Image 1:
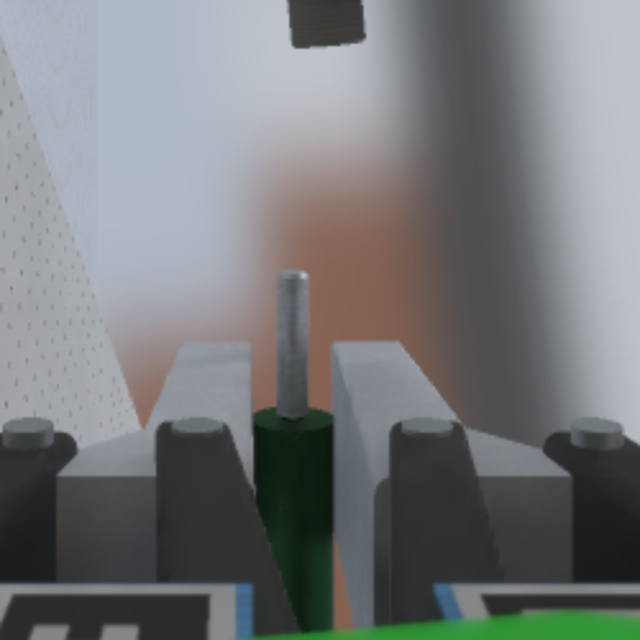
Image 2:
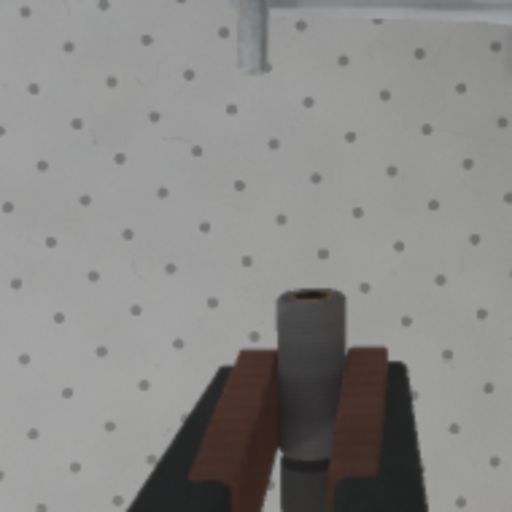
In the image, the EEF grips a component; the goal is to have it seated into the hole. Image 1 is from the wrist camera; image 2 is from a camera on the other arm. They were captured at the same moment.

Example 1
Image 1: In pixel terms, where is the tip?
[292, 271]
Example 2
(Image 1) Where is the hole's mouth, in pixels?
[328, 45]
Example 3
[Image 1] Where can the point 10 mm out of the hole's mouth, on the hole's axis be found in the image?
[336, 131]
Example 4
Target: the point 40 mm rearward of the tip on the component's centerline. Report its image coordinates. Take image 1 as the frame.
[292, 597]
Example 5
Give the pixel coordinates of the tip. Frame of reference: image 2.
[251, 74]
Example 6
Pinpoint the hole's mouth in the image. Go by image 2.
[311, 295]
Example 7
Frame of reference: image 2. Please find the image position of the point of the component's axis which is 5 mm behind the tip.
[252, 36]
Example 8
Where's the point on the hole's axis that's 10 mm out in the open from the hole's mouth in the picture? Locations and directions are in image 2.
[309, 216]
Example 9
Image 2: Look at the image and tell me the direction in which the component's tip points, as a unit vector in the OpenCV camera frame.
[-0.02, 1.00, -0.06]
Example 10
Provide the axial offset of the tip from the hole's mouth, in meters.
0.0276 m
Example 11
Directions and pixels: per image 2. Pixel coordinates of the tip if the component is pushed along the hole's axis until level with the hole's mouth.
[256, 284]
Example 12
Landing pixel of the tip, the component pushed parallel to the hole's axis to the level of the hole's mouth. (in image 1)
[271, 47]
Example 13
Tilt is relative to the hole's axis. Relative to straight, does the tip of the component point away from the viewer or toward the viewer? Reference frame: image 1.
away
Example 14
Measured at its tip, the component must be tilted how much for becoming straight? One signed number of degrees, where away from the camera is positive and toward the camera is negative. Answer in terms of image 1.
-2°
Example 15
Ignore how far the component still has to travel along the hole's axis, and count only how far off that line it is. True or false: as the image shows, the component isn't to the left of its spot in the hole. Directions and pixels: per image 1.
False
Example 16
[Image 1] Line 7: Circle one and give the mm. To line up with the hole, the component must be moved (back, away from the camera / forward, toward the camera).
Forward, toward the camera, 7.6 mm
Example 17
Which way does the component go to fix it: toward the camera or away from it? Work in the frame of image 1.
Toward the camera, 7.6 mm.
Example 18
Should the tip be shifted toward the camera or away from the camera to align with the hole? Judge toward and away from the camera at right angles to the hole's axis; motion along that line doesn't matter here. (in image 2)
toward
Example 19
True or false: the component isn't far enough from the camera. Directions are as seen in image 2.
False
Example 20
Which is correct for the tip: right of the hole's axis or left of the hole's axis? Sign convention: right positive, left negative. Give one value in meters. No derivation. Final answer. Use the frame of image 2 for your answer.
-0.0069
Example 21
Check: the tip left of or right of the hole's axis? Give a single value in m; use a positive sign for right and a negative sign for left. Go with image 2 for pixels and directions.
-0.0069
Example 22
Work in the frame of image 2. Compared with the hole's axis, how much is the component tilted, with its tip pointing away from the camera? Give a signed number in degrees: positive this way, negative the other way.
-5
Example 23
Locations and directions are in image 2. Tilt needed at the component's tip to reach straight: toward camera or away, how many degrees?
Away, 5°
